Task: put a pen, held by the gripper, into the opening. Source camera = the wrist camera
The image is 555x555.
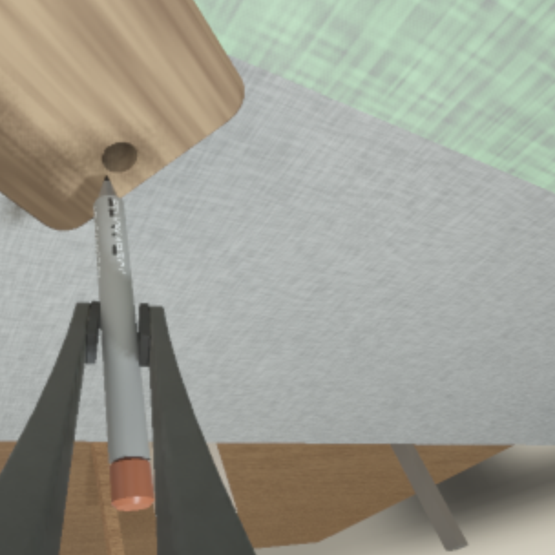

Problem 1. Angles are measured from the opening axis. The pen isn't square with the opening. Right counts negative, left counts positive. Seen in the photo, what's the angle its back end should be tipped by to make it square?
-7°

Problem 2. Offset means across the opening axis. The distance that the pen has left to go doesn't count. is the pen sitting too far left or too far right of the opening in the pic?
too far left

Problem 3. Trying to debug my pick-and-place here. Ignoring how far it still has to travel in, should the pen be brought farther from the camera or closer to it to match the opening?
Closer

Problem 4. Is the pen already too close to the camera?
No

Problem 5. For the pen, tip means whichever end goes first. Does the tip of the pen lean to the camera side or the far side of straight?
It leans to the camera side, by 5°.

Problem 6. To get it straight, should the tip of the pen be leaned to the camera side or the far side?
Lean it 5° to the far side.
